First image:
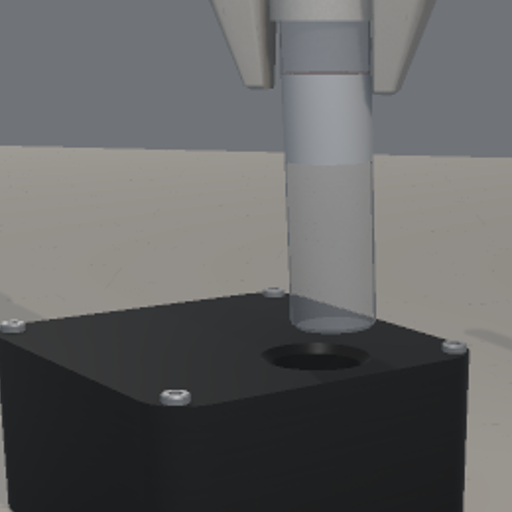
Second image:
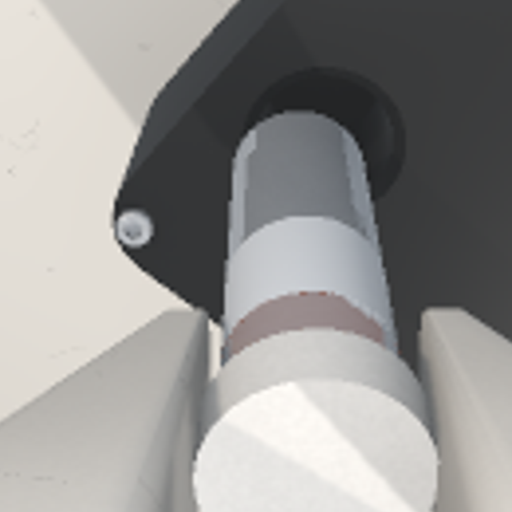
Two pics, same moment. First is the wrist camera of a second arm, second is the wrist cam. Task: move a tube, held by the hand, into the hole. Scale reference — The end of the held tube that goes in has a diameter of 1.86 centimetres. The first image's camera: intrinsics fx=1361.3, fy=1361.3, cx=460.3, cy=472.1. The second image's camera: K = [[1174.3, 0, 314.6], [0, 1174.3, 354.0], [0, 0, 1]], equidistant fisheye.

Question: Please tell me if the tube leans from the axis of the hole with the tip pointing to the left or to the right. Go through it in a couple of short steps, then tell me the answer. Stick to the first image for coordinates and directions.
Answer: Tip at (333, 325)
50 mm back along its center line: (326, 89)
If it were straight, that would be at (335, 89)
The difference has a component of 8.2 px to the left
At about 4.83 px/mm, that's 8.2 / 4.83 = 1.7 mm
Its rear end leans asin(1.7 / 50) = 2° that way, so its tip points to the right
Final answer: right
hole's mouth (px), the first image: (316, 356)
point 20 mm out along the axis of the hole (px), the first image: (316, 266)
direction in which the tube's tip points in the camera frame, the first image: [0.00, 0.95, 0.32]
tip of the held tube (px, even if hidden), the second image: (298, 169)
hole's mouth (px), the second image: (324, 145)
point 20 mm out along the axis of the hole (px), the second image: (325, 200)
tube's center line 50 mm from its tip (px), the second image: (309, 354)
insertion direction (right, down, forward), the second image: [0.00, -0.53, 0.85]
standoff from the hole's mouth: 7.0 mm
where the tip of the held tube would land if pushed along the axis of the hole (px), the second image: (299, 151)
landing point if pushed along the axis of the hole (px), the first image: (333, 356)
